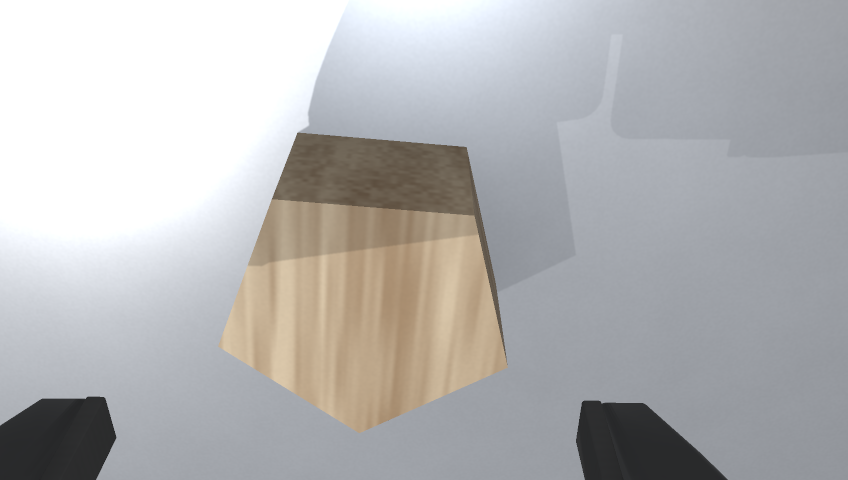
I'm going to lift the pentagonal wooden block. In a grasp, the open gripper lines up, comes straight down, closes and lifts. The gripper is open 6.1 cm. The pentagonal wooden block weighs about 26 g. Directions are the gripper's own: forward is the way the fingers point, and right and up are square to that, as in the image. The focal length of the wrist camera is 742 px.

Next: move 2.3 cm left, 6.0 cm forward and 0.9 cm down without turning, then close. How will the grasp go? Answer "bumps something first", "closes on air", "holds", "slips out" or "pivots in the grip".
bumps something first

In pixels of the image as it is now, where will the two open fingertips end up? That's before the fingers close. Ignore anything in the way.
[117, 240] and [412, 242]

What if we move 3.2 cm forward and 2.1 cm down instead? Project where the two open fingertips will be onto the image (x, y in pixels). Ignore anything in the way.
[200, 375] and [534, 378]
